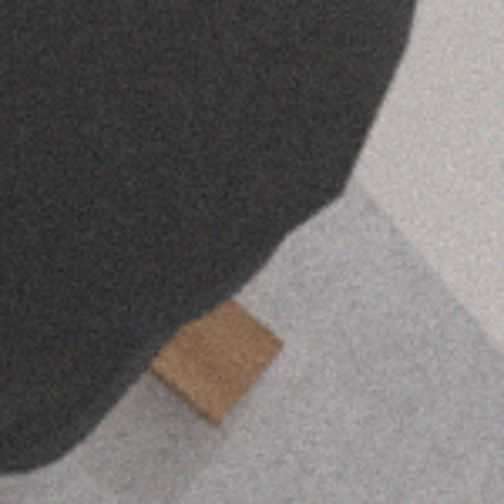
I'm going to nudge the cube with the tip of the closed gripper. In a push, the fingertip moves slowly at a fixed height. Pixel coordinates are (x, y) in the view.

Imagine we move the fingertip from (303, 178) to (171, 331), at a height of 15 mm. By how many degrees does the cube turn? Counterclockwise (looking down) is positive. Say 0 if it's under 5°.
54
